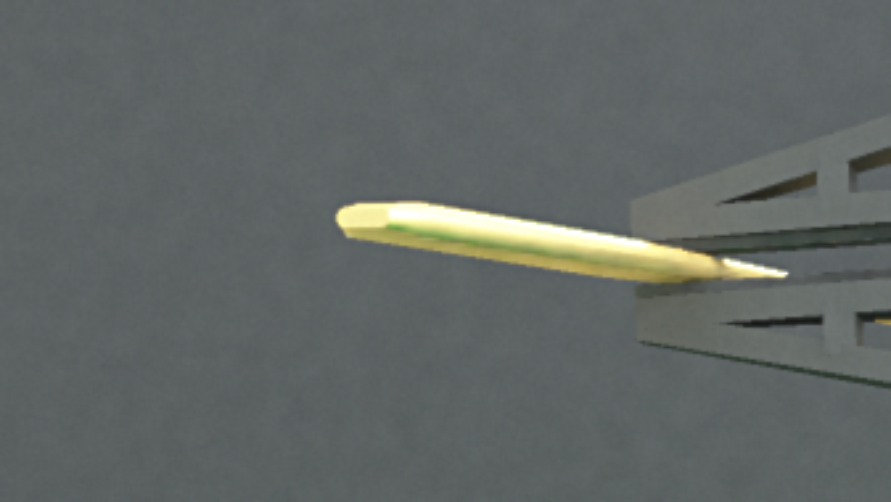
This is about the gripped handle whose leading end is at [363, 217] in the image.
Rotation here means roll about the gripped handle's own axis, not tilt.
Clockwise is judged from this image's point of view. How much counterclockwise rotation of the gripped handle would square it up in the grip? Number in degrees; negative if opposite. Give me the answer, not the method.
5
